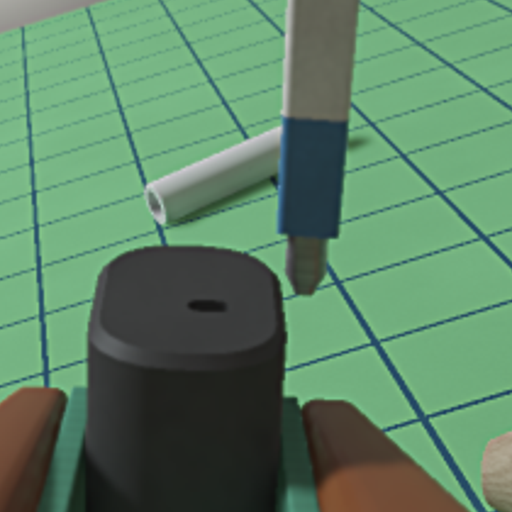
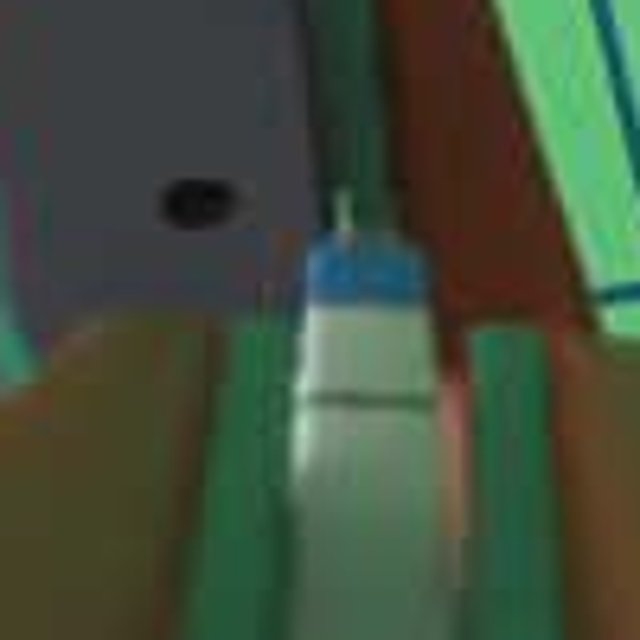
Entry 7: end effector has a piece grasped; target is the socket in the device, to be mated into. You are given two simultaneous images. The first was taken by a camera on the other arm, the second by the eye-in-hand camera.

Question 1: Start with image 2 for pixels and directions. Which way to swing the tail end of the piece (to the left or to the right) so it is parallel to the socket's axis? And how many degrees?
Right, 0.3 degrees
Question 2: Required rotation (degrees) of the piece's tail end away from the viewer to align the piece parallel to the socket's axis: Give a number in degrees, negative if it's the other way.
+1.1
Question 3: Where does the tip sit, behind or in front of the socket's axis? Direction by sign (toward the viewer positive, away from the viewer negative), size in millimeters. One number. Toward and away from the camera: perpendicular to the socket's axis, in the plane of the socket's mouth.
-1
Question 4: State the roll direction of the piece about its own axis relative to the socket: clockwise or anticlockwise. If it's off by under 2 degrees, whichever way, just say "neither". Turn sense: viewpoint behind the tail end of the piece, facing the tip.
Clockwise
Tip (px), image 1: (303, 293)
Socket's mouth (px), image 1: (209, 306)
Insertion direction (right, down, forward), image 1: [-0.03, 0.94, 0.35]
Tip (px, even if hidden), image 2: (366, 239)
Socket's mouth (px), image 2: (198, 204)
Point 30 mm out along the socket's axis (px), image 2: (171, 418)
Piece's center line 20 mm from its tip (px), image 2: (367, 370)
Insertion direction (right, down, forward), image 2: [0.02, -0.20, 0.98]
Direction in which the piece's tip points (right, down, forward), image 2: [0.03, -0.18, 0.98]
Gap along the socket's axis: 2 mm
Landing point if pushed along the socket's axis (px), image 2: (365, 225)
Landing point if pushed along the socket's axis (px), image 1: (302, 318)
